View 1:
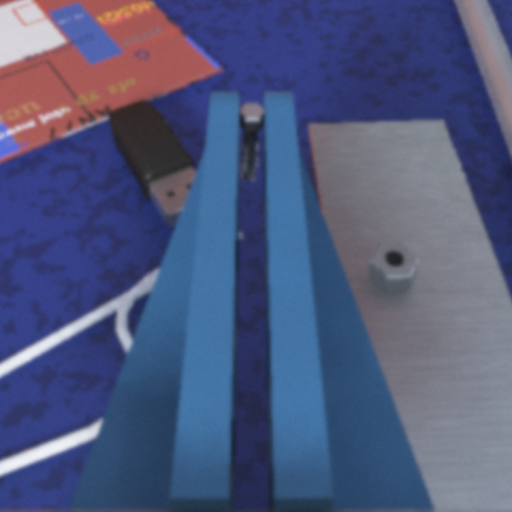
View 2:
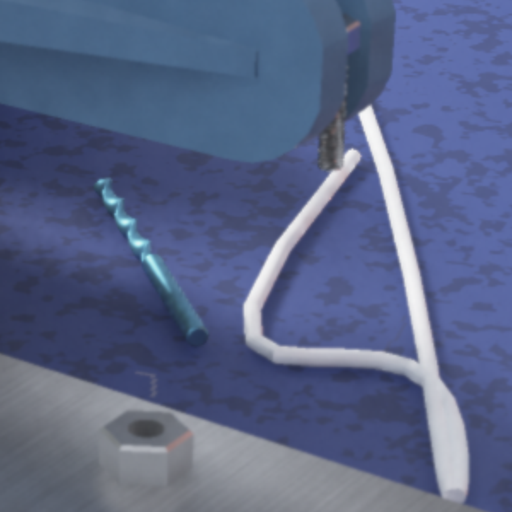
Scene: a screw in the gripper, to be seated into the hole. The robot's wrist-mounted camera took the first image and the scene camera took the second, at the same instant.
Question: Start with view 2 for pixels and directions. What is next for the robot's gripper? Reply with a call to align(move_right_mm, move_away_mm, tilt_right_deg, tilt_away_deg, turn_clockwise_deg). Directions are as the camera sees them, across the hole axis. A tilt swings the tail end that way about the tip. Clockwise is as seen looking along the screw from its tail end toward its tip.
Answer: align(-18.9, -23.8, 1, 2, 0)
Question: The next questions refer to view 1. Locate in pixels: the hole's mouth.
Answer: [394, 258]
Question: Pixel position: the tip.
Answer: [248, 176]
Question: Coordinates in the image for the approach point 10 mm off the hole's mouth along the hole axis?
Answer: [399, 225]
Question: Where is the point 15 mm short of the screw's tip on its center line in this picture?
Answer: [251, 118]
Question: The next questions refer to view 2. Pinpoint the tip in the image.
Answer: [330, 166]
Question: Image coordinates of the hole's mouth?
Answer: [146, 428]
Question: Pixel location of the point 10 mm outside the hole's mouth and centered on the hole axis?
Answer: [147, 344]
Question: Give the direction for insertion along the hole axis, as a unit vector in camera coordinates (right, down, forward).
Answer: [-0.02, 0.85, 0.53]
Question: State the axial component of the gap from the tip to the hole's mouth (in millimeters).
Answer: 20.8 mm
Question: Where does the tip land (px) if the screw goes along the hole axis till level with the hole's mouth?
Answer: [320, 336]
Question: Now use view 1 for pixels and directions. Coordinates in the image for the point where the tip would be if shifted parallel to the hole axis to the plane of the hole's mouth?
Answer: [248, 248]
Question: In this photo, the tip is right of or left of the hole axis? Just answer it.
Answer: left
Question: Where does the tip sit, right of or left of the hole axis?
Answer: left
